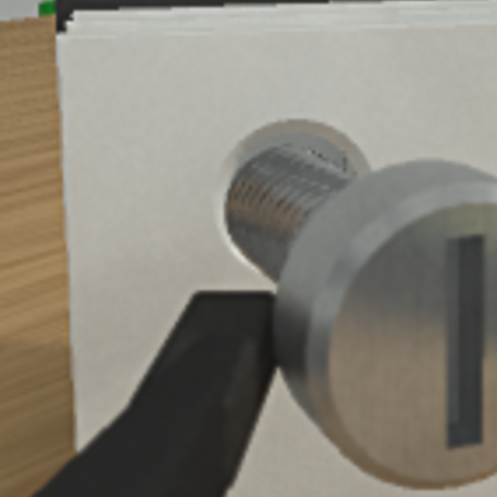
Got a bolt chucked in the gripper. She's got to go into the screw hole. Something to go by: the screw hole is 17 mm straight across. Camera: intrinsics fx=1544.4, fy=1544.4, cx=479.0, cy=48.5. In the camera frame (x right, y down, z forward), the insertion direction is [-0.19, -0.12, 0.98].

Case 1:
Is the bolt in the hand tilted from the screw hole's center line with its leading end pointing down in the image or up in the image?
Up
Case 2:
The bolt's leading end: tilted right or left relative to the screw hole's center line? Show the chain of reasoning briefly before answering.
Leading end at [282, 205]
50 mm back along its center line: [445, 328]
If it were straight, that would be at [315, 319]
The difference has a component of 132.3 px right
At about 10.43 px/mm, that's 132.3 / 10.43 = 12.7 mm
Its tail end leans asin(12.7 / 50) = 15° that way, so its leading end points left
=> Left
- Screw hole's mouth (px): [295, 199]
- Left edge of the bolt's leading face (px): [226, 211]
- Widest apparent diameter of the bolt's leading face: 116 px
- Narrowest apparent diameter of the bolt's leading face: 105 px
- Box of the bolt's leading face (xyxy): [226, 148, 336, 260]
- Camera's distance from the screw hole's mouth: 20.1 cm
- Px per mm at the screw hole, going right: 7.8
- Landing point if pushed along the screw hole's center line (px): [280, 198]
